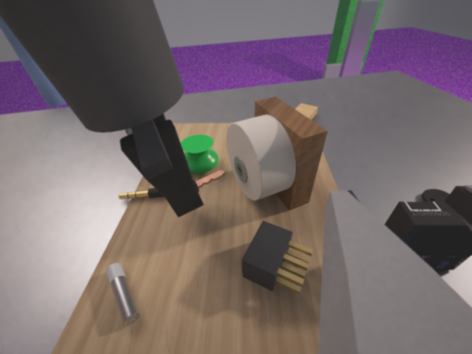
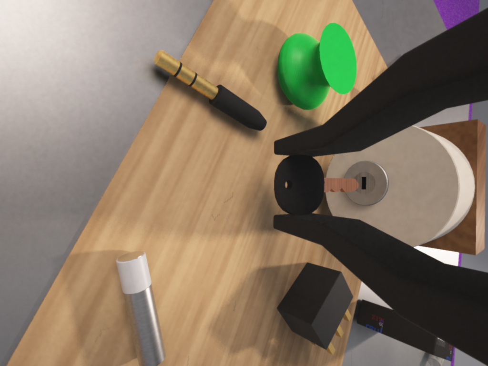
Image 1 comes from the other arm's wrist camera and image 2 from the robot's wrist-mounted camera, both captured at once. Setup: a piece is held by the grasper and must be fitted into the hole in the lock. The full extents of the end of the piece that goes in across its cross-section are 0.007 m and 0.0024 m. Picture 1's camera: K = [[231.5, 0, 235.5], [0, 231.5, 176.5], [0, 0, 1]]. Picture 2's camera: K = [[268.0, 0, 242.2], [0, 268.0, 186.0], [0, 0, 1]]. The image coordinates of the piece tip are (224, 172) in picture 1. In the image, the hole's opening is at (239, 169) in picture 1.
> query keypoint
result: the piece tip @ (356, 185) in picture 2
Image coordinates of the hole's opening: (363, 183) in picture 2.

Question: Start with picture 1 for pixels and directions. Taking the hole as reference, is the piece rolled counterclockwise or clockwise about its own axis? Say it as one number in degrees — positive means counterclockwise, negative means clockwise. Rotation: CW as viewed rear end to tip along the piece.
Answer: 0.0

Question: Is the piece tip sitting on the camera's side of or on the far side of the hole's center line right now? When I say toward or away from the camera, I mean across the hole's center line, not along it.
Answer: camera's side

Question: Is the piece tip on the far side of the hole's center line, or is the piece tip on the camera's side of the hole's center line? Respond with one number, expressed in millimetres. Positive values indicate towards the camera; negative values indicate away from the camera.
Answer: +3.5

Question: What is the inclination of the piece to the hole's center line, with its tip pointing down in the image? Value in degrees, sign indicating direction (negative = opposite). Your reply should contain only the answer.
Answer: -7.0

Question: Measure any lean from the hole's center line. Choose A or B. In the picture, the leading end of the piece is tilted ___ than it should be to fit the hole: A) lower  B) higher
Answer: B

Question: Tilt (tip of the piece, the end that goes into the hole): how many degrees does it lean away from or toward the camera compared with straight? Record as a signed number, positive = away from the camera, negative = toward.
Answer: -6.3°

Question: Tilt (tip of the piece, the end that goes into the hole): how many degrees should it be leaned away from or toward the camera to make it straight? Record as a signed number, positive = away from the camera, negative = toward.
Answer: 6.3°

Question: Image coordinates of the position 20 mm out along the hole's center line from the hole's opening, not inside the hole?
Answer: (219, 176)

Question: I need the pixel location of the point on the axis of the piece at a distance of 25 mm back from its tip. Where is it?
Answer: (198, 184)

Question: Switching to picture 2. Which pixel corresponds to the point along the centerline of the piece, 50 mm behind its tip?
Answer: (282, 184)

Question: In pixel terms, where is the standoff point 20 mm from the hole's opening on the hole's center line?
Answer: (345, 182)

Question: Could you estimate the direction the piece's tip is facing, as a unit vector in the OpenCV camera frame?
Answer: [0.87, 0.00, 0.50]

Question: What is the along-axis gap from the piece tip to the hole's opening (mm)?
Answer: 15.6 mm

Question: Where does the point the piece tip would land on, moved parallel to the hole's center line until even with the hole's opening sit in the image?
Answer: (370, 185)

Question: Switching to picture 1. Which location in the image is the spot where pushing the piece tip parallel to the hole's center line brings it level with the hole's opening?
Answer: (240, 167)

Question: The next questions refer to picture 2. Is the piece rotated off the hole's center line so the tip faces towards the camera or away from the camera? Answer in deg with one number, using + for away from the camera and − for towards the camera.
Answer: -9.4
